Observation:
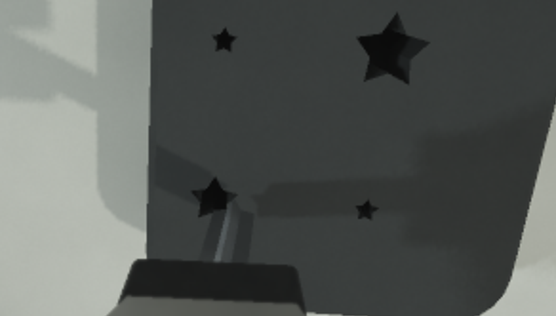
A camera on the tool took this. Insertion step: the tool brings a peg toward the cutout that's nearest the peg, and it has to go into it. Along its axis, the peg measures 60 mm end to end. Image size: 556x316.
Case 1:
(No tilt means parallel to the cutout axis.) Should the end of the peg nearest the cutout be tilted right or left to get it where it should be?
left

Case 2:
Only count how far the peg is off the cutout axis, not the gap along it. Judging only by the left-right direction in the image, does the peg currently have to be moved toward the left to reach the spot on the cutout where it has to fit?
Yes

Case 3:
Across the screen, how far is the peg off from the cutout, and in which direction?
4.1 mm to the right
